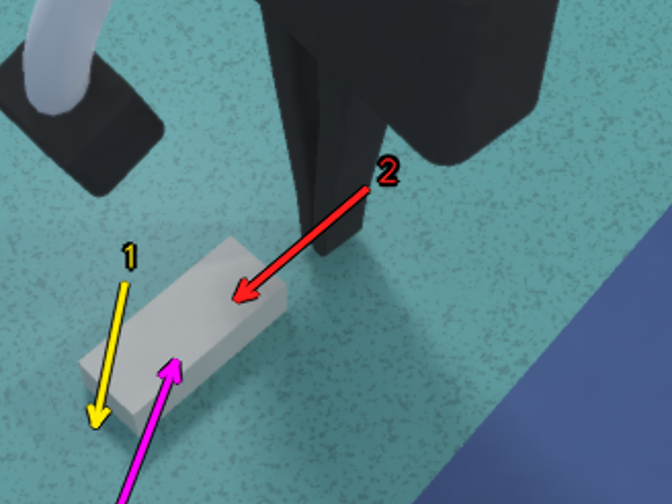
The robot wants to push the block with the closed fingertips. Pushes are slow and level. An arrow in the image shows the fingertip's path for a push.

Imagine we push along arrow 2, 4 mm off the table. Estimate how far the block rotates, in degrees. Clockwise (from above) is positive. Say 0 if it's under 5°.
0
